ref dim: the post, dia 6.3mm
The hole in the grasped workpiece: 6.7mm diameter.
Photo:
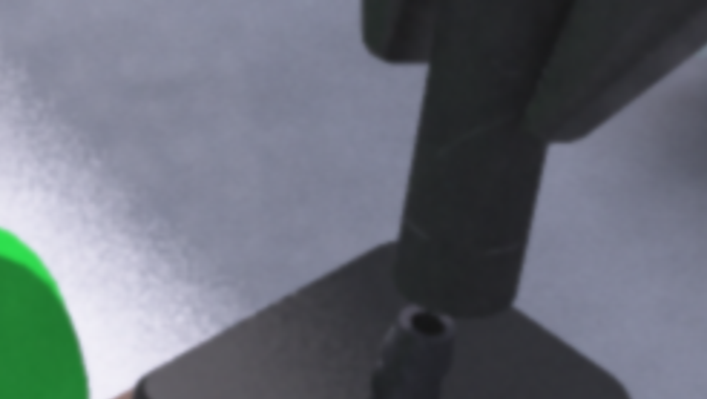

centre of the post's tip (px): x=427, y=323
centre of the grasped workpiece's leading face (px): x=454, y=285
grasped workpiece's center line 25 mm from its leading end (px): x=505, y=17
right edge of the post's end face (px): x=455, y=333
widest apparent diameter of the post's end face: 58 px
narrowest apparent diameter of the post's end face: 34 px
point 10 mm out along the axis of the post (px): x=459, y=230
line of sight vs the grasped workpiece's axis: 57°
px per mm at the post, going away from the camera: 7.1
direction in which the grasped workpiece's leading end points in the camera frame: [-0.14, 0.83, 0.54]
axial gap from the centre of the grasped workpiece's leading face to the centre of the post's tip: 5 mm
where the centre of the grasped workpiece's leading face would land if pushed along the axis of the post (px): x=437, y=331
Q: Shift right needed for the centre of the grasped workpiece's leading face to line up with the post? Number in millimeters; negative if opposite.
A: -1
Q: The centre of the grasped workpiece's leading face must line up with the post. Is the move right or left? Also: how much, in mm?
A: left, 1 mm
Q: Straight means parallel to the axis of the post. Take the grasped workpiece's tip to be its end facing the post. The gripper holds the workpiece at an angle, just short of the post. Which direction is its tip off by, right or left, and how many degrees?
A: Right, 7 degrees
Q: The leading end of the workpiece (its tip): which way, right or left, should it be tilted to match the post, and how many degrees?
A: Left, 7°
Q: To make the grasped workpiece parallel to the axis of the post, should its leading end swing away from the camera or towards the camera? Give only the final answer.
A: away
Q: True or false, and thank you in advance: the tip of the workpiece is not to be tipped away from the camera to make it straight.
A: False
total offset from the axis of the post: 1 mm
